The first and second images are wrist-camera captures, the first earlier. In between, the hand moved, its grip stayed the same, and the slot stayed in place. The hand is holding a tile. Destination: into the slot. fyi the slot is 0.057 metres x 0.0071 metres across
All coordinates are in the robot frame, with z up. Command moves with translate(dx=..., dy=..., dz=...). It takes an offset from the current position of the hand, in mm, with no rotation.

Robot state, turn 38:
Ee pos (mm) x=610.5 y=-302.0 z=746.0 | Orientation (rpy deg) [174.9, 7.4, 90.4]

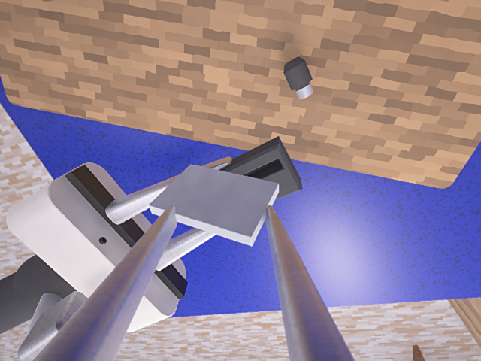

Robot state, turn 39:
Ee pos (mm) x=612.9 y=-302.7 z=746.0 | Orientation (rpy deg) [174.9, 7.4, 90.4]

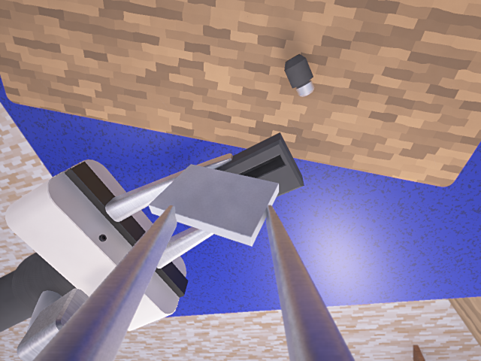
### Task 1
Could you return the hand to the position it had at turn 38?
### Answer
translate(dx=-2.4, dy=0.7, dz=0.0)
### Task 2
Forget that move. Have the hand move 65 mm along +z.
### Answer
translate(dx=0.0, dy=0.0, dz=65.0)
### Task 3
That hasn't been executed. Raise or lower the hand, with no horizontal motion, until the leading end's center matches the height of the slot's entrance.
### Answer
translate(dx=0.0, dy=0.0, dz=-10.4)
